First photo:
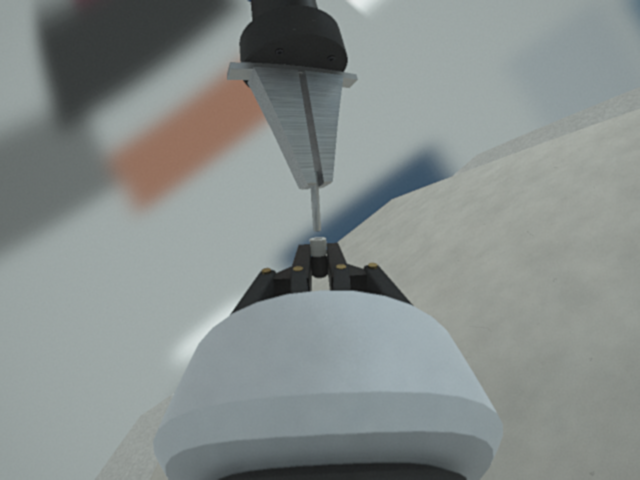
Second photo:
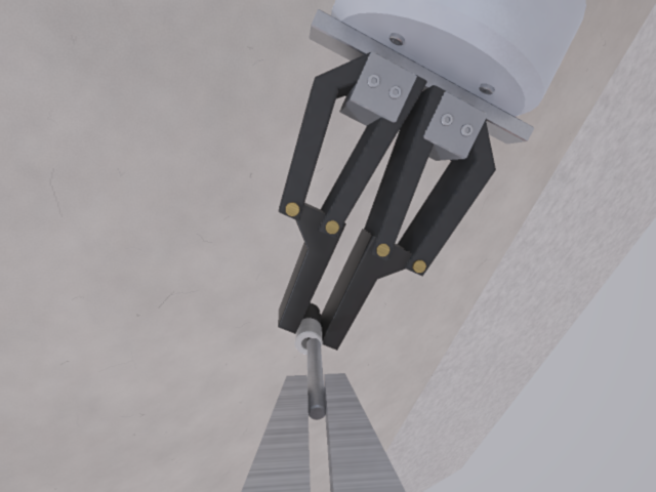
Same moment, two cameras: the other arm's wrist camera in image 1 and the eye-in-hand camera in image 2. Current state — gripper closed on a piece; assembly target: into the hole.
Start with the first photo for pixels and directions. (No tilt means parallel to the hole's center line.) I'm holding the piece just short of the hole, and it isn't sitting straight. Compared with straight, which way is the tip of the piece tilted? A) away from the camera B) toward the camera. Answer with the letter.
A
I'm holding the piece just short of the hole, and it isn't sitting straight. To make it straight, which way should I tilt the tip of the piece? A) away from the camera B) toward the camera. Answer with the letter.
B
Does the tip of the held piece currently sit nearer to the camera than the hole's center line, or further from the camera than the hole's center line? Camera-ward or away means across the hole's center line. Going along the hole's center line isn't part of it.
nearer
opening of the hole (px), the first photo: (317, 238)
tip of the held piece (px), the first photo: (317, 230)
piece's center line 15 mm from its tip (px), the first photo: (315, 205)
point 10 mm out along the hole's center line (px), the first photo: (316, 222)
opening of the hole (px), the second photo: (308, 344)
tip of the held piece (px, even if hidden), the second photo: (313, 343)
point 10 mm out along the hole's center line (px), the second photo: (308, 360)
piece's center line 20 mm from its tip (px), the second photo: (315, 379)
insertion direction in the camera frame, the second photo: [-0.05, -0.33, 0.94]
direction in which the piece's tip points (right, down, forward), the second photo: [-0.06, -0.30, 0.95]
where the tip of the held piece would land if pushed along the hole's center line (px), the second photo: (313, 335)
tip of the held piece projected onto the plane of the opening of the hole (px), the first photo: (317, 239)
